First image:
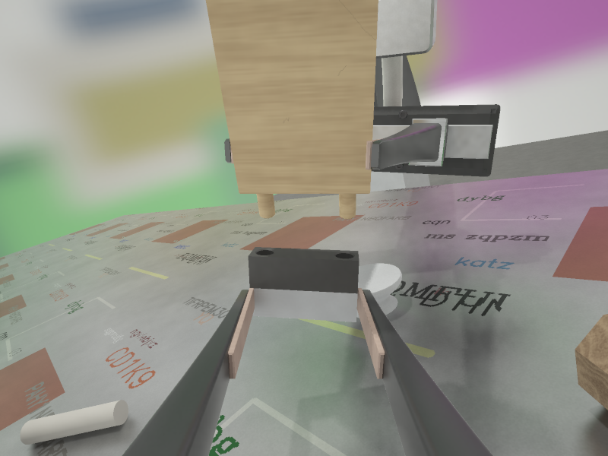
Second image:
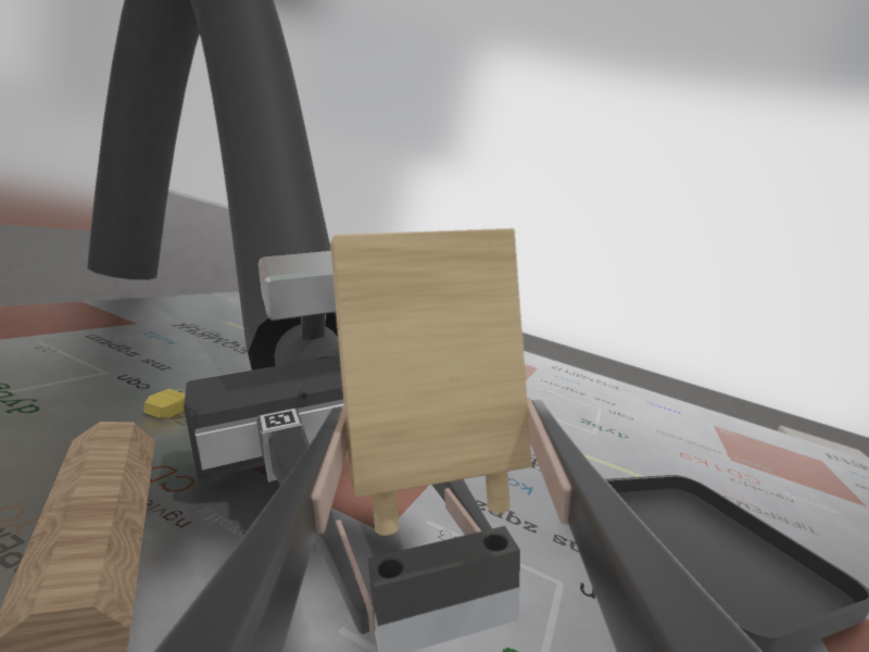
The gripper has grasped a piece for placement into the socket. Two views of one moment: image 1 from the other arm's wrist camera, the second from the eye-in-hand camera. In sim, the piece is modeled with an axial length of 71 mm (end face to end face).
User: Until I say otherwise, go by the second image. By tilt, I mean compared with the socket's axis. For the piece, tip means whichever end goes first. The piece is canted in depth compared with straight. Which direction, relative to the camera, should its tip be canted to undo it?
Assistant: Away from the camera
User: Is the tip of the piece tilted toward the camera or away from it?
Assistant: toward
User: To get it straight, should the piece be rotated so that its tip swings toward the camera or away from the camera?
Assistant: Away from the camera
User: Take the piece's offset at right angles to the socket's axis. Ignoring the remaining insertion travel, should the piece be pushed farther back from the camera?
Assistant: Yes.
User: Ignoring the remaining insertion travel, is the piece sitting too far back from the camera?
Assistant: No.
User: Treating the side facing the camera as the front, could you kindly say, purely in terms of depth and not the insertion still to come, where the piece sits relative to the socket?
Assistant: In front of it
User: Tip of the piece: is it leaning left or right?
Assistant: Right.
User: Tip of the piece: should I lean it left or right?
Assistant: Left.
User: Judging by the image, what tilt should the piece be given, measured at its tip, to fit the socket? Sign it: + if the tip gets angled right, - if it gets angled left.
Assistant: -2.7°
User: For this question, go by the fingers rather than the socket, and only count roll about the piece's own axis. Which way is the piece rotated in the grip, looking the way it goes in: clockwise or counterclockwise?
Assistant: counterclockwise
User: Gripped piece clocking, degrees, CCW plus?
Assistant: +14.5°
